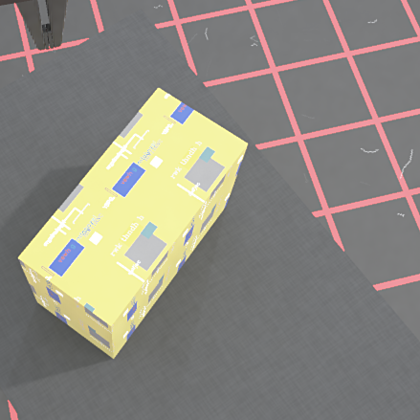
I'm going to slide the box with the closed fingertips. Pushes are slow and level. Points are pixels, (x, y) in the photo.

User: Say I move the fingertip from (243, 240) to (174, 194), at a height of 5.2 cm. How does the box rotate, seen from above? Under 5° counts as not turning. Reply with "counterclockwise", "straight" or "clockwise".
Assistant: counterclockwise

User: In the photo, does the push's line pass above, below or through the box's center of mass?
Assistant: Above it

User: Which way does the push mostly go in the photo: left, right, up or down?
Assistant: left
